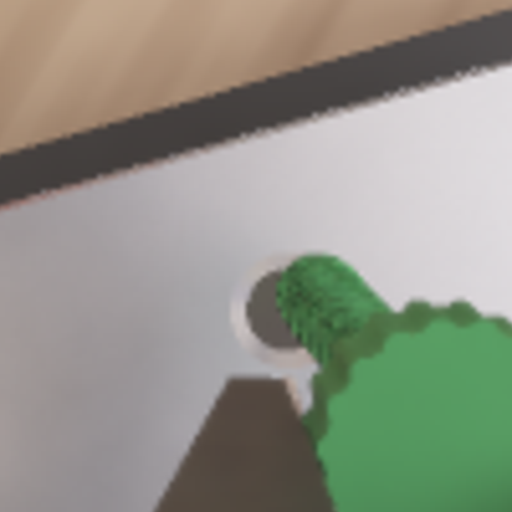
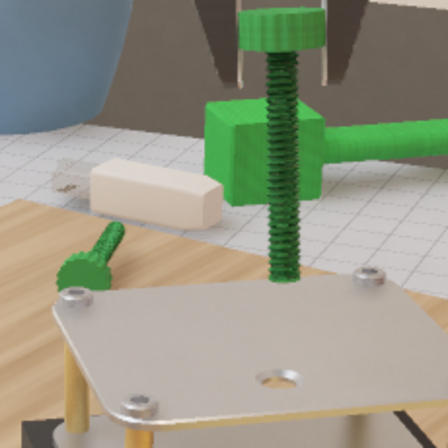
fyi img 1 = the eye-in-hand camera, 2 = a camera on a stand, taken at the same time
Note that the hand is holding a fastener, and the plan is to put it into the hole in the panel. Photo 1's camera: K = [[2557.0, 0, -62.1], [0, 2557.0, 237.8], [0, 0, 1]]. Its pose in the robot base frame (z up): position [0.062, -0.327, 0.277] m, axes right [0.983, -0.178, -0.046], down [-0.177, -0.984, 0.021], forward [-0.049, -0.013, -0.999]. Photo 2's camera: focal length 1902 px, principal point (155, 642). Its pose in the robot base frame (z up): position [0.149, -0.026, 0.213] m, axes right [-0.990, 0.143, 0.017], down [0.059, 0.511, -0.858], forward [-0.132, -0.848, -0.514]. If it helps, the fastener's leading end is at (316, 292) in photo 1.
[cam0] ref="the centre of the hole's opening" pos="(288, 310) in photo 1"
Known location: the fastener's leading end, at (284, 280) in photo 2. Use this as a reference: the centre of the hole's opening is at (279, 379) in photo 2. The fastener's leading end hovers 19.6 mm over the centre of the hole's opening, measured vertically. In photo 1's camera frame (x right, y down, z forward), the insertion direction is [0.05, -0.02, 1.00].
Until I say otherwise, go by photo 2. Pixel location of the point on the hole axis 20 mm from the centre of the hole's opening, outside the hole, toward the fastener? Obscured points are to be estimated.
(285, 273)
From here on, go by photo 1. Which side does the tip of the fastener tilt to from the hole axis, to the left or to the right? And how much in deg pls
Left, 3°
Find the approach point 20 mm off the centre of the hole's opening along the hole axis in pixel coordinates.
(314, 324)
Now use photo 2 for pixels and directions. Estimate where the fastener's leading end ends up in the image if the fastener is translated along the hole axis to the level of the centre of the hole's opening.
(279, 383)
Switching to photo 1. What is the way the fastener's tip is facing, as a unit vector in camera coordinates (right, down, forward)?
[-0.01, -0.17, 0.99]
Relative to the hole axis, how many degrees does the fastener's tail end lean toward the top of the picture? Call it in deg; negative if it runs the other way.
-8
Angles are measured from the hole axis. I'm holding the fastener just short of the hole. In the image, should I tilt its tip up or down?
Down
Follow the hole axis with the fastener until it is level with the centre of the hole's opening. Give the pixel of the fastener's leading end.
(290, 281)
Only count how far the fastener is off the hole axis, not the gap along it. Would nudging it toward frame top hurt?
Yes
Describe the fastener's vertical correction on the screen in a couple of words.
Move it down
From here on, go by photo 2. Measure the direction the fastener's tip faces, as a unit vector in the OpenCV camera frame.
[0.04, 0.92, 0.38]
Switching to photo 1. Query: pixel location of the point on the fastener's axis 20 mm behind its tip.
(368, 353)
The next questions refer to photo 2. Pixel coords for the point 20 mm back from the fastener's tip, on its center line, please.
(283, 163)
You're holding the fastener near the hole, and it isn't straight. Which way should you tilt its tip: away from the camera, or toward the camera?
away
